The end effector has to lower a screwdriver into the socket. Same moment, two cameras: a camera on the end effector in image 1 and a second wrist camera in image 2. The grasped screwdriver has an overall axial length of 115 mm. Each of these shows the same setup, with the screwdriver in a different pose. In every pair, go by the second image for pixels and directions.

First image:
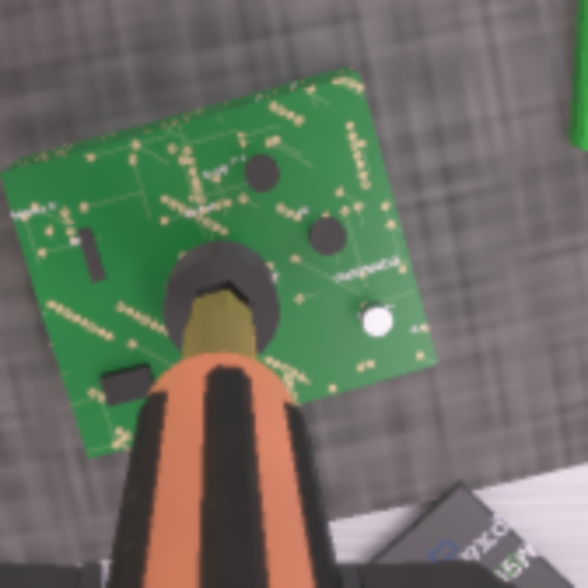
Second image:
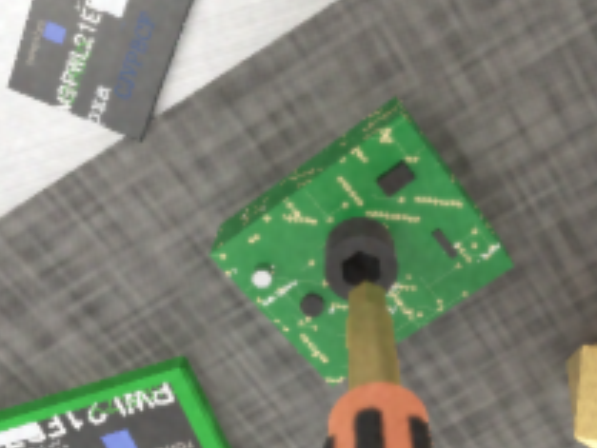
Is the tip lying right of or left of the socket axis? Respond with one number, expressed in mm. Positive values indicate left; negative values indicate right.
-0.8
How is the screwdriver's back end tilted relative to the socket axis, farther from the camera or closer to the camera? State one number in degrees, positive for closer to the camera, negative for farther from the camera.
0
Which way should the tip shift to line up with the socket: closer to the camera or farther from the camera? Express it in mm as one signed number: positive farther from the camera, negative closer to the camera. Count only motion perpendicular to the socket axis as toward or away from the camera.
-1.5
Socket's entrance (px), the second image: (361, 270)
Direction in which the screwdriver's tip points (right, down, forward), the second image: [-0.07, -0.39, 0.92]

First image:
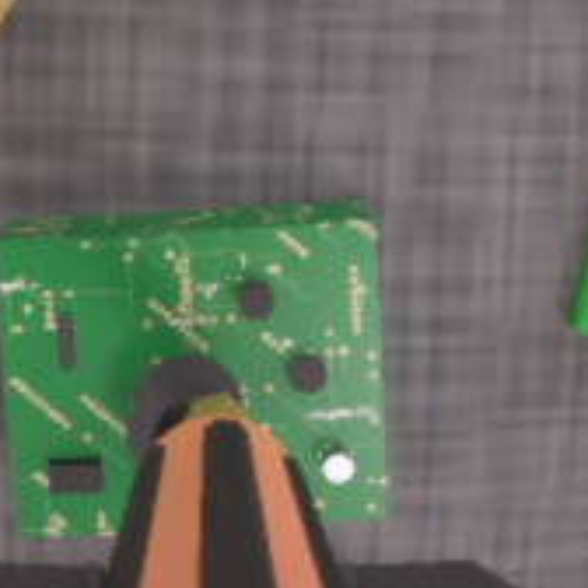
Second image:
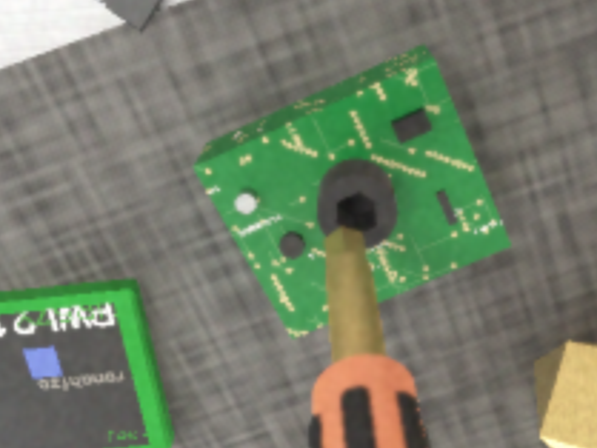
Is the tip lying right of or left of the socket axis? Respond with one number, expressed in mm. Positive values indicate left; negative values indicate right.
2.9
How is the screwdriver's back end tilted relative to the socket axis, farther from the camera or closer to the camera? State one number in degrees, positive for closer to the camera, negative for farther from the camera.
-9
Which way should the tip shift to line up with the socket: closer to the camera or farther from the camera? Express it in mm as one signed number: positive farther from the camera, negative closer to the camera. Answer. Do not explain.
-4.3
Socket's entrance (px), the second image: (357, 214)
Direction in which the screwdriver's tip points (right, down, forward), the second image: [-0.13, -0.53, 0.84]

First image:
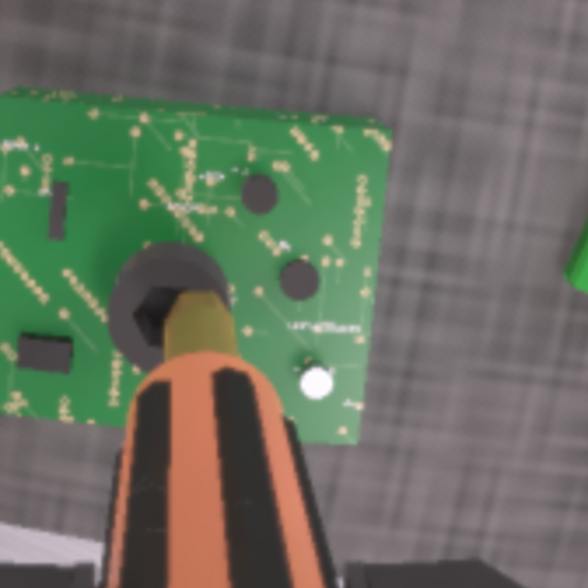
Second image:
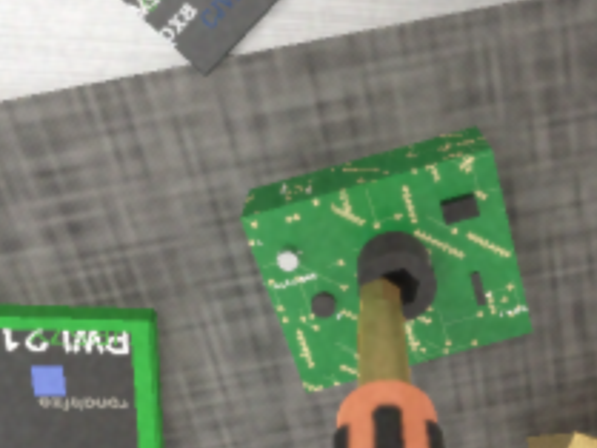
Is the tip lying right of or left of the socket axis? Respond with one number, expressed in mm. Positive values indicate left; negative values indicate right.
3.9
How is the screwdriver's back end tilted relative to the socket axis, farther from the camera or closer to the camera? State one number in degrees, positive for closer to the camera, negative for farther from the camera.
0
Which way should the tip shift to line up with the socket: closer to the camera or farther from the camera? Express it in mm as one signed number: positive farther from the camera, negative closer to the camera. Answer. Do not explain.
-0.8
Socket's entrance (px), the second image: (397, 288)
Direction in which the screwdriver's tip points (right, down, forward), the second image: [-0.05, -0.40, 0.92]

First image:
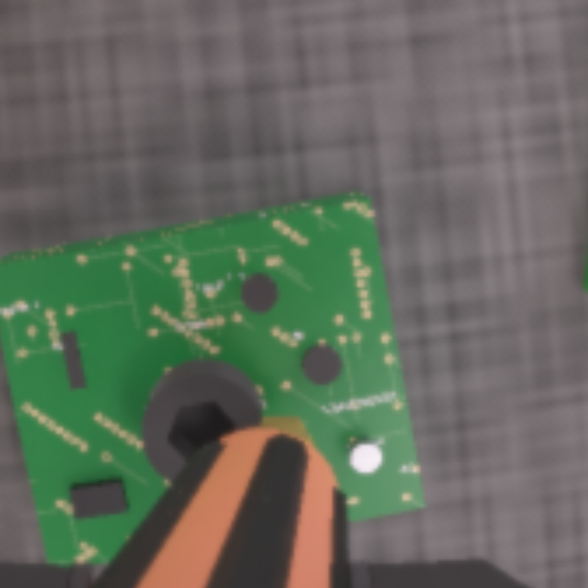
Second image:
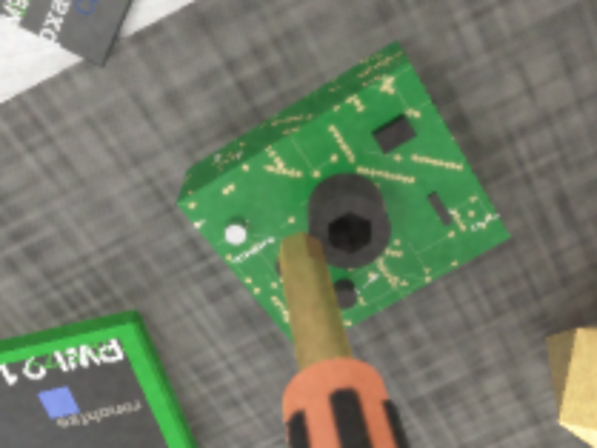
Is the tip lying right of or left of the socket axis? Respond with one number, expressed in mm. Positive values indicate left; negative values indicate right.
10.1
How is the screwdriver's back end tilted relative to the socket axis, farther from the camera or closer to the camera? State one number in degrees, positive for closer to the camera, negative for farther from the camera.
-5
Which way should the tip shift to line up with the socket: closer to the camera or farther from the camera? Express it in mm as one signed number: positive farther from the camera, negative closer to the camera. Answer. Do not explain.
-2.0
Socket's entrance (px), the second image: (350, 233)
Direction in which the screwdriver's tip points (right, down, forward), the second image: [-0.23, -0.52, 0.82]

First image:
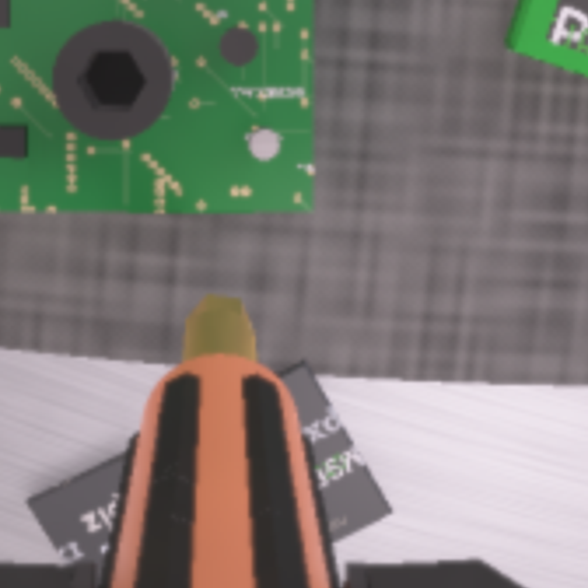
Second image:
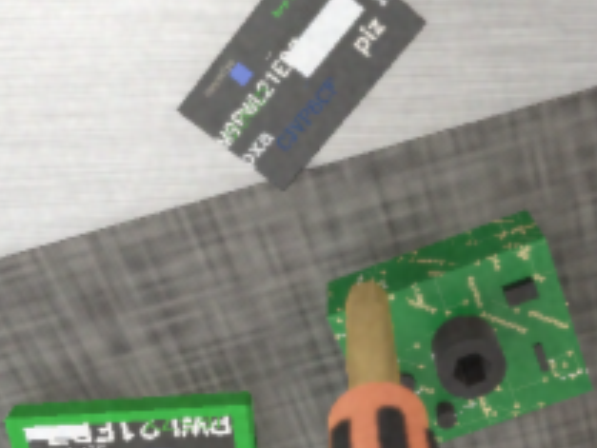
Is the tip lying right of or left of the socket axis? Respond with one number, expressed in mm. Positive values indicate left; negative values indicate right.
19.1
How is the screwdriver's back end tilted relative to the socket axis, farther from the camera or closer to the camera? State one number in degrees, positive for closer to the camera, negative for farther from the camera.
0
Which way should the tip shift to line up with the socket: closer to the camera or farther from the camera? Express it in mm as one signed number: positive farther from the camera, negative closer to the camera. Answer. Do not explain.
28.4
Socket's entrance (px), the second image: (472, 369)
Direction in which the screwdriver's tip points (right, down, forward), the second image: [-0.08, -0.39, 0.92]

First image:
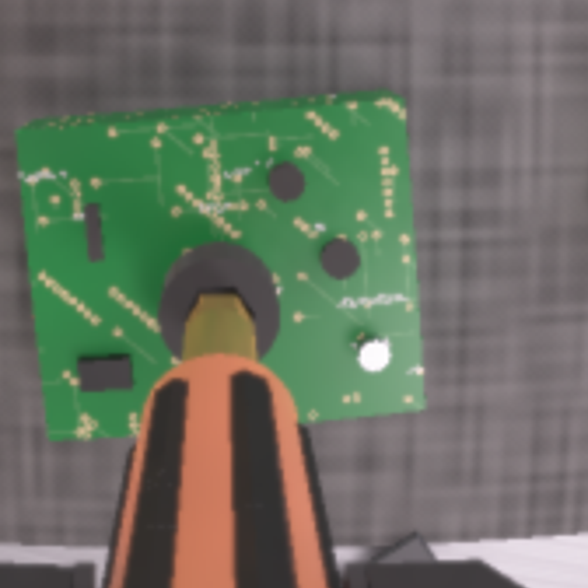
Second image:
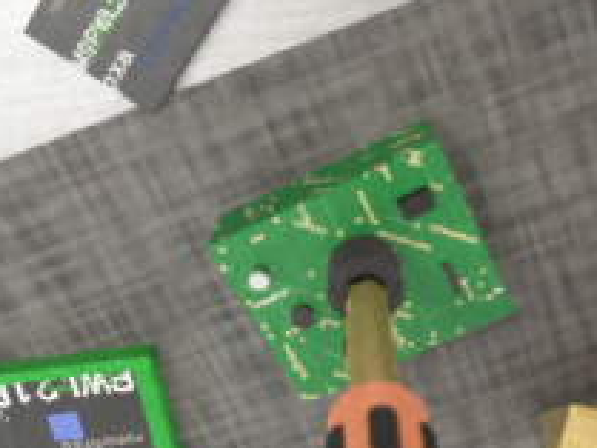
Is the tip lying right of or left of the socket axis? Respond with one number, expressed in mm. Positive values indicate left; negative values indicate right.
0.0
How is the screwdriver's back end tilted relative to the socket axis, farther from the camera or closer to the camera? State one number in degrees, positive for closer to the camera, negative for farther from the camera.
0
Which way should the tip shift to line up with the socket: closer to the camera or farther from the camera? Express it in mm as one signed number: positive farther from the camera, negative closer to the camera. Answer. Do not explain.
0.0
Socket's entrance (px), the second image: (366, 291)
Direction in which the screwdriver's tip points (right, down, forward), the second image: [-0.08, -0.39, 0.92]
